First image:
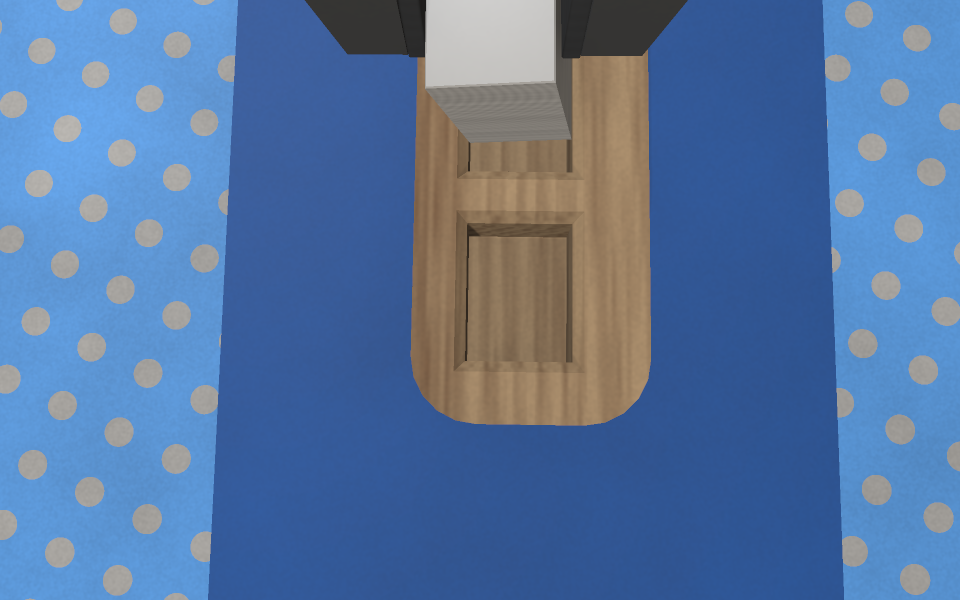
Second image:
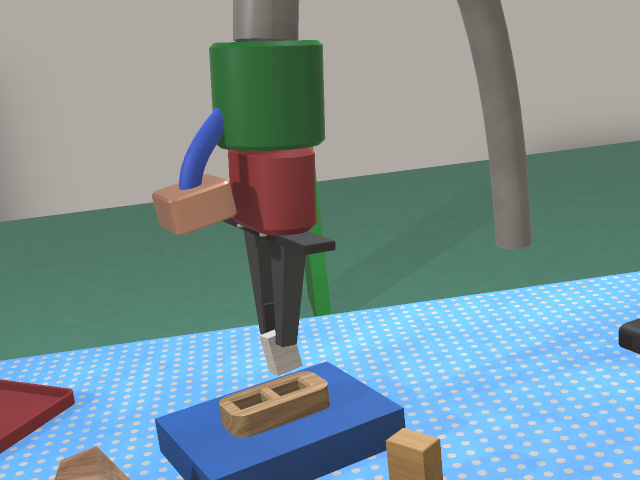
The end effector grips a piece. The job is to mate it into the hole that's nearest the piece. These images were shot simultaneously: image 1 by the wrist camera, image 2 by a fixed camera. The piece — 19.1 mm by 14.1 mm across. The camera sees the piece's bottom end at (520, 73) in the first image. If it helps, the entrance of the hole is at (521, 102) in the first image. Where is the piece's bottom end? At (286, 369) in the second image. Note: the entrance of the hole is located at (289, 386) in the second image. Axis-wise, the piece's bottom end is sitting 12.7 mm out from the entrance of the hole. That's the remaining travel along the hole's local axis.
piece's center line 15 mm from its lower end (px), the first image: (505, 35)
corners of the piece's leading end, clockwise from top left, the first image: (470, 8), (571, 1), (571, 139), (470, 143)
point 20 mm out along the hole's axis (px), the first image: (526, 47)
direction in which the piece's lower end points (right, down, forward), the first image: [0.17, 0.03, 0.98]
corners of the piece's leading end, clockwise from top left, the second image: (269, 372), (293, 362), (302, 365), (278, 376)
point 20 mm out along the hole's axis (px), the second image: (286, 359)
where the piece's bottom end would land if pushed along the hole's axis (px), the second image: (288, 386)
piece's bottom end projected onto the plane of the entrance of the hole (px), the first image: (517, 105)

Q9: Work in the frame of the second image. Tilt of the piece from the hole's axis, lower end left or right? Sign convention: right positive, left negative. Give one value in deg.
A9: 8

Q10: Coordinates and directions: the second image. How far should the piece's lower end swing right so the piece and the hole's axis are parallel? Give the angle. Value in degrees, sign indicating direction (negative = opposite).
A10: -8

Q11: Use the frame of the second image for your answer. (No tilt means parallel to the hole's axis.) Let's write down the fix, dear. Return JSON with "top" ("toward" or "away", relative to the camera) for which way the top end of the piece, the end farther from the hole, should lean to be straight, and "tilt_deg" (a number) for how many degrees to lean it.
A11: {"top": "toward", "tilt_deg": 6}

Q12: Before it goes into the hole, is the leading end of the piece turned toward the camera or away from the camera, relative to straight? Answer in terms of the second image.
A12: toward
